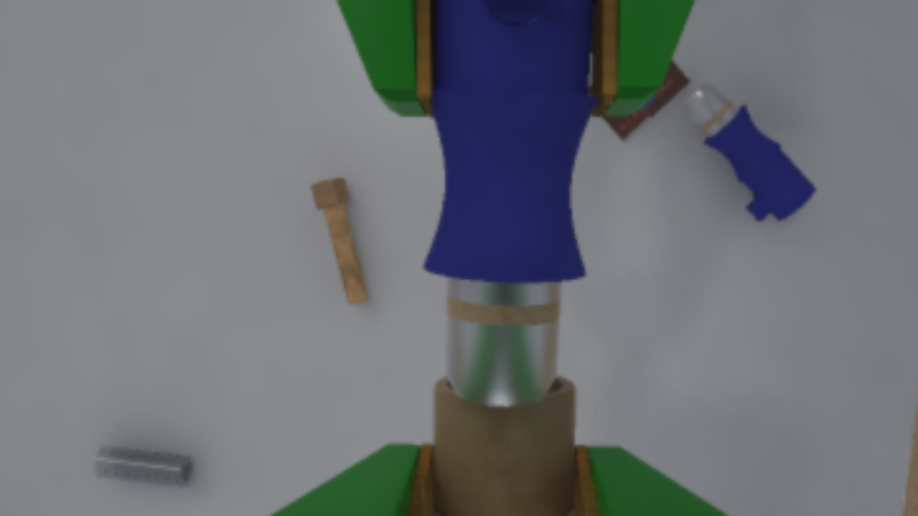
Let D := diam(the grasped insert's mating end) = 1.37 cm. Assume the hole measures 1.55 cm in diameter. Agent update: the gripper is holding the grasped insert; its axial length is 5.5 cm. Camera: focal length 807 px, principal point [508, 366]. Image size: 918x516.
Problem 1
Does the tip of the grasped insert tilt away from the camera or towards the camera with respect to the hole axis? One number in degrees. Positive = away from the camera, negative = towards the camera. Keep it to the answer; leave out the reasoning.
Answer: 4
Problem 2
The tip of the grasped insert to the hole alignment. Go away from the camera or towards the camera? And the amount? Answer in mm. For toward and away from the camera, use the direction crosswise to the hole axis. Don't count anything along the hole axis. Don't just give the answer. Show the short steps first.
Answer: Tip at [499, 392], hole at [504, 383]
Gap along the axis ≈ 0.6 mm
Pushed straight in, it lands at [499, 396]
Its miss has a component of 13.2 px towards the camera
Scale that way ≈ 1.7 px/mm
Offset = 13.2 / 1.7 = 7.8 mm
Answer: away, 7.8 mm
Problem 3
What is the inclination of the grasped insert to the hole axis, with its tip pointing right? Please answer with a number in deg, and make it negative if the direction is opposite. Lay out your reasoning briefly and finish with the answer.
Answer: Tip at [499, 392]
30 mm back along its center line: [509, 139]
If it were straight, that would be at [502, 140]
The difference has a component of 7.4 px right
At about 8.69 px/mm, that's 7.4 / 8.69 = 0.9 mm
Its back end leans asin(0.9 / 30) = 2° that way, so its tip points left
Answer: -2
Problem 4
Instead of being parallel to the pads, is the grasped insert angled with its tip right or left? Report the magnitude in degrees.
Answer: left, 3°
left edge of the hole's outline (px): [446, 383]
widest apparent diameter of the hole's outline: 116 px
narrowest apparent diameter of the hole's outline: 25 px
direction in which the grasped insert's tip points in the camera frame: [-0.04, 0.96, 0.26]
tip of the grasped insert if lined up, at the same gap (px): [504, 379]
